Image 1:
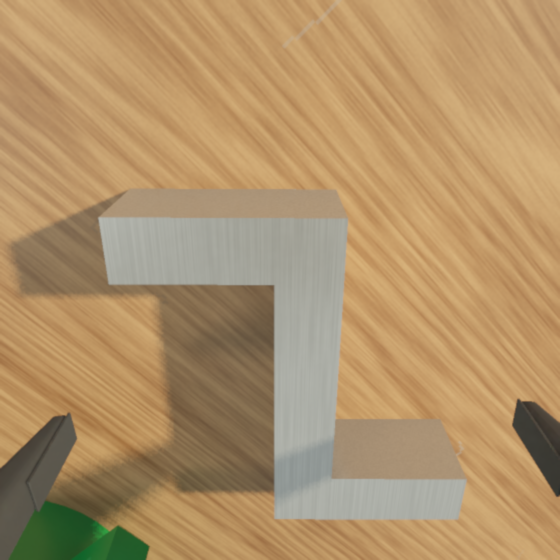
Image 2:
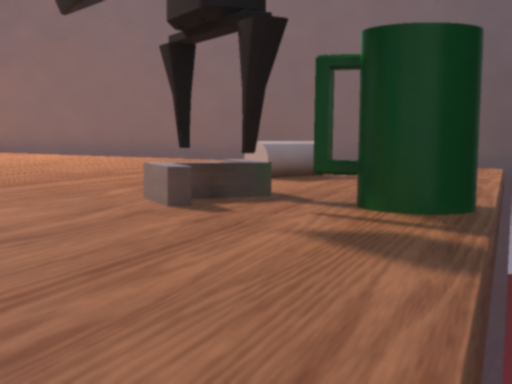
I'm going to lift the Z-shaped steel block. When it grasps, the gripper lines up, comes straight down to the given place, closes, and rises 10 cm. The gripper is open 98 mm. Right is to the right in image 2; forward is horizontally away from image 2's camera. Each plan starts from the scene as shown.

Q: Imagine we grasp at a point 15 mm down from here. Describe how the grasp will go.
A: It's held firmly, and lifts cleanly.

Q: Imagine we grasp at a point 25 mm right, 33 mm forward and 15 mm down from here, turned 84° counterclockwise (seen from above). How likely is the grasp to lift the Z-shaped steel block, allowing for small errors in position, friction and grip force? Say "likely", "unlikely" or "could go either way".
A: likely

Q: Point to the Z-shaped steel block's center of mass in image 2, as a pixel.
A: (209, 179)
